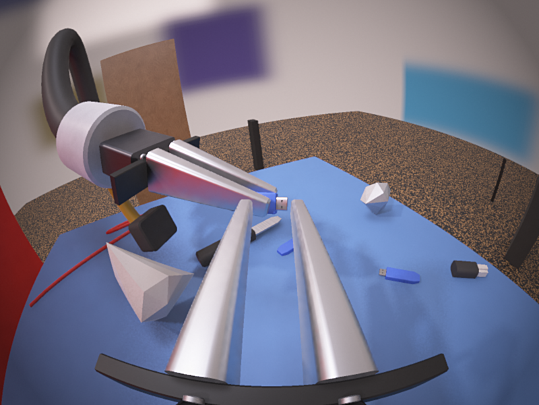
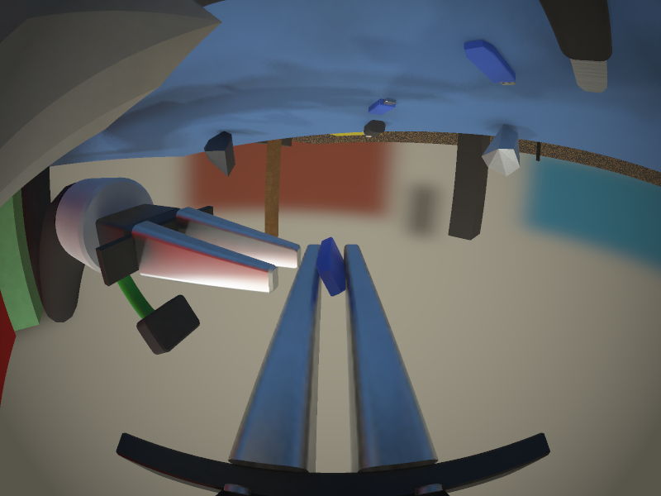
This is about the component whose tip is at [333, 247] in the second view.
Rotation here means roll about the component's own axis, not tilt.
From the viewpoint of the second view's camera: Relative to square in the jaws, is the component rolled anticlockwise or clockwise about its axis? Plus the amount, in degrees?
anticlockwise, 26°
